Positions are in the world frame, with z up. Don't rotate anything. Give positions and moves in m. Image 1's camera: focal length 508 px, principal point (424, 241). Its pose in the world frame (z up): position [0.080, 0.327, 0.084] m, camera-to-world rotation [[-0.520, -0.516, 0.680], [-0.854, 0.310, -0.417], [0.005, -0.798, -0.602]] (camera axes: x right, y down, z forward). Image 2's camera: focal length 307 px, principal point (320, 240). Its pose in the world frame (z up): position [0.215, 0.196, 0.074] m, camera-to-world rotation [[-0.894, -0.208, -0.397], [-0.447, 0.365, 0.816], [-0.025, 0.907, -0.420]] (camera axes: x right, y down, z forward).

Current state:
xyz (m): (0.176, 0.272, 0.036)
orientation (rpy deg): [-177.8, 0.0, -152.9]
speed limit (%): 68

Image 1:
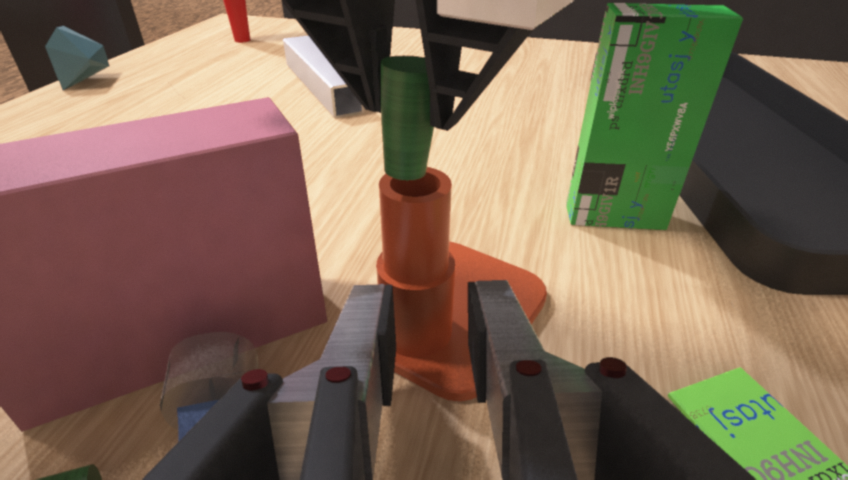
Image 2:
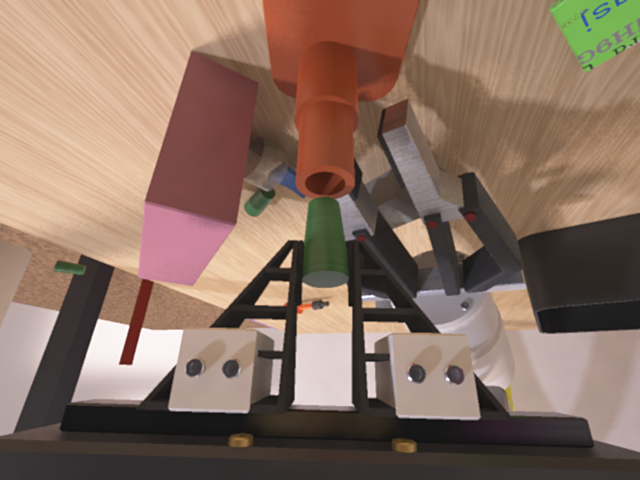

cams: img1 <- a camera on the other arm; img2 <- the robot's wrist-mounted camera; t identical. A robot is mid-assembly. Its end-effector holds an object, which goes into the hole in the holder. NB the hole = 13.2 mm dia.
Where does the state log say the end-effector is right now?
(0.176, 0.272, 0.036)
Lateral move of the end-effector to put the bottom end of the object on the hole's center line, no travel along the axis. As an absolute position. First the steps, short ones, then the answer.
Now at (0.176, 0.272, 0.036)
Move by (0.002, -0.004, 0.000)
x: 0.176 + 0.002 = 0.178
y: 0.272 - 0.004 = 0.268
z: 0.036 + 0.000 = 0.036
So: (0.178, 0.268, 0.036)
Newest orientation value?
[-177.8, 0.0, -152.9]
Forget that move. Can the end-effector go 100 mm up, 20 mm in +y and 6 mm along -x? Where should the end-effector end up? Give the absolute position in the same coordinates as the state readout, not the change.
(0.170, 0.292, 0.136)
